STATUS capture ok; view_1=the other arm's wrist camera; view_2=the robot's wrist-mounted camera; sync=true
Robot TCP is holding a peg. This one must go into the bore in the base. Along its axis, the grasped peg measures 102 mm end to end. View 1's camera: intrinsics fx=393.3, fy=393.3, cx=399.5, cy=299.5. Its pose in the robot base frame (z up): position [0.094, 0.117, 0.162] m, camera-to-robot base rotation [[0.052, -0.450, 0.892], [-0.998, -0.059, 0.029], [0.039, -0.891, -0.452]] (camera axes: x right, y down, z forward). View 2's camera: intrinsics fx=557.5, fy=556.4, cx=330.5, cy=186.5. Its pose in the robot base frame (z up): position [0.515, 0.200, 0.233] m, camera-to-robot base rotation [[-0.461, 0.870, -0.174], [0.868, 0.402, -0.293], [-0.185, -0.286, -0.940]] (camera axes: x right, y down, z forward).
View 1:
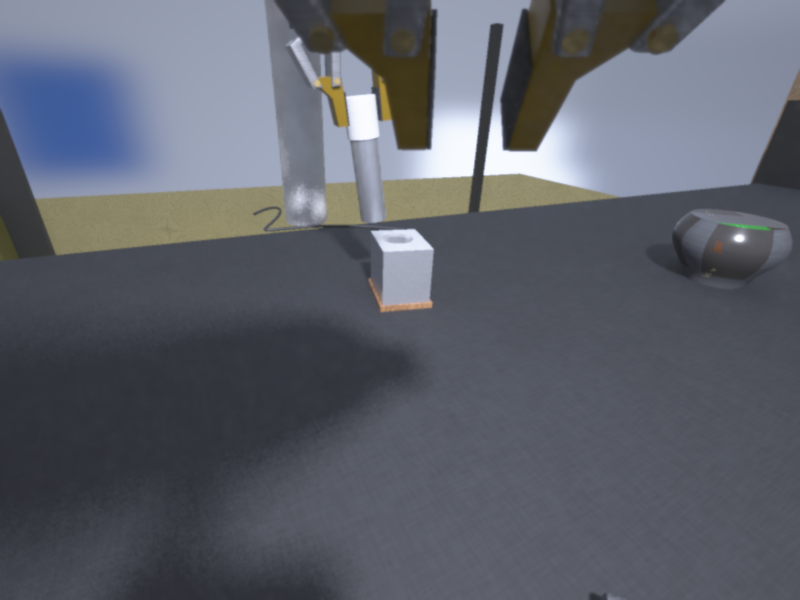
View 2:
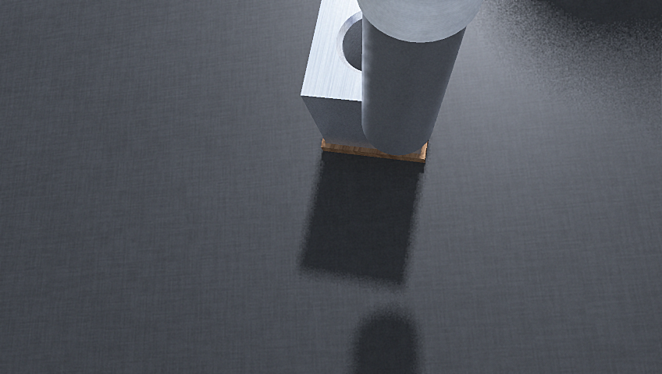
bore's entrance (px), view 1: (397, 238)
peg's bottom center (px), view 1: (373, 218)
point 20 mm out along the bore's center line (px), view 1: (398, 216)
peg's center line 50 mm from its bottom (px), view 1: (366, 163)
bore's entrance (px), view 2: (373, 40)
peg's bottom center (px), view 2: (397, 121)
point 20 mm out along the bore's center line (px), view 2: (366, 8)
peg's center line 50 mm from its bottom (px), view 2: (410, 39)
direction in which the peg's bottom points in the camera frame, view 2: [0.05, 0.29, 0.96]
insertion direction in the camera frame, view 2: [0.18, 0.29, 0.94]
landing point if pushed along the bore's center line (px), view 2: (399, 131)
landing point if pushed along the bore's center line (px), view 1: (373, 227)
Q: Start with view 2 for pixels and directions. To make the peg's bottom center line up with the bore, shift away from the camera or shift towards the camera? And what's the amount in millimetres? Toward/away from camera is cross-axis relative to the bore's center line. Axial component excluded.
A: away, 37.5 mm
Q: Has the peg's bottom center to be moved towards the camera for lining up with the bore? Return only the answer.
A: no
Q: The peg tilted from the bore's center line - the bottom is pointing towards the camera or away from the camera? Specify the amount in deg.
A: away, 1 degree
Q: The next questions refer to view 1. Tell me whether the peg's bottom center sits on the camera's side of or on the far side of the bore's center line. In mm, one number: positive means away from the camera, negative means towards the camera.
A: +30.4
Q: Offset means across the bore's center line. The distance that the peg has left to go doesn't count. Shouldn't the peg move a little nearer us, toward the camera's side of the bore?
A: Yes
